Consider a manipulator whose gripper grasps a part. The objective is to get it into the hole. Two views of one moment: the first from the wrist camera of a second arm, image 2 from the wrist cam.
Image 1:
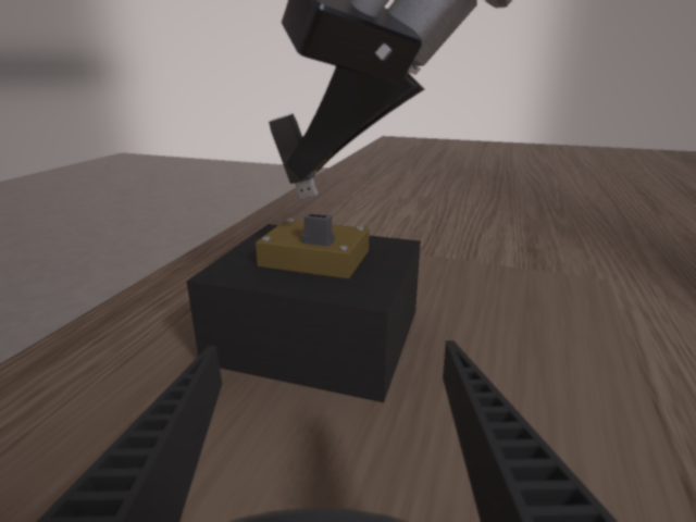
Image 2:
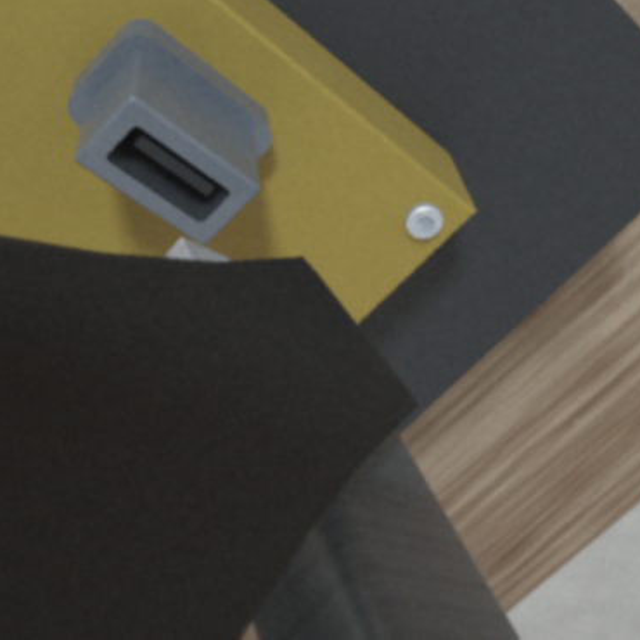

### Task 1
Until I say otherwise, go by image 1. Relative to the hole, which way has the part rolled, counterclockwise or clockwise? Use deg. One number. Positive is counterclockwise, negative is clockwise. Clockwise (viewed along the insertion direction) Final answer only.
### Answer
1
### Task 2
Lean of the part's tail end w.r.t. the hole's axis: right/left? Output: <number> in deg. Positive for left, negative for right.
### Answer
18
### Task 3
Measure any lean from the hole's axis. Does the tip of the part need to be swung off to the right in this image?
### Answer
No.
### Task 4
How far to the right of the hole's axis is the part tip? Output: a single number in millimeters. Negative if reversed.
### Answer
-5.4
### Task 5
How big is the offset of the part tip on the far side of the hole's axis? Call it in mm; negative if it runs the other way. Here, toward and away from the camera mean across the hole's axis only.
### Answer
2.4
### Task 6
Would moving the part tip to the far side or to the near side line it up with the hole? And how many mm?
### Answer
2.4 mm to the near side
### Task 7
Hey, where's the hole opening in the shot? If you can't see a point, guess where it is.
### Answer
[317, 216]
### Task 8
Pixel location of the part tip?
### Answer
[309, 196]
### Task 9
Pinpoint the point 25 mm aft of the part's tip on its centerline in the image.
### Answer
[296, 160]
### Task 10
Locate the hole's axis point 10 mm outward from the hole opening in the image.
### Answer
[317, 201]
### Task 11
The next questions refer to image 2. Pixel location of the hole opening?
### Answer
[169, 176]
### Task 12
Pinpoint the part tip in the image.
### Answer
[213, 274]
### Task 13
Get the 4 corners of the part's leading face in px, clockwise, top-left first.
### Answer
[180, 235], [272, 277], [244, 309], [150, 270]
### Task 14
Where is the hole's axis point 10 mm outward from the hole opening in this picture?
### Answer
[166, 224]
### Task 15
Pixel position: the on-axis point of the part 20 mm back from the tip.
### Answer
[286, 420]
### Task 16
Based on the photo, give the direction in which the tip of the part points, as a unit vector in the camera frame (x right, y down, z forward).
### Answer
[-0.48, -0.54, 0.69]
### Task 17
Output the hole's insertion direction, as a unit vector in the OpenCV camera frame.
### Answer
[-0.23, -0.46, 0.86]
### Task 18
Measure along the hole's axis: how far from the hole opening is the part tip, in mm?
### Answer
13.0 mm
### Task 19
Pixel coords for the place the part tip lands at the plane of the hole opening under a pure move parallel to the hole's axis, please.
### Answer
[212, 208]
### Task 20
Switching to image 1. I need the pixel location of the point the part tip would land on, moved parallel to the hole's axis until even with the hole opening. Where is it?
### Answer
[309, 215]
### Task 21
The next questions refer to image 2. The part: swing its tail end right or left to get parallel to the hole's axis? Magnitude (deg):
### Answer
17 deg left
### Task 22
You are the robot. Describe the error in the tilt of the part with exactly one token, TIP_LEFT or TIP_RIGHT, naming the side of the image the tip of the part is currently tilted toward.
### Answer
TIP_LEFT
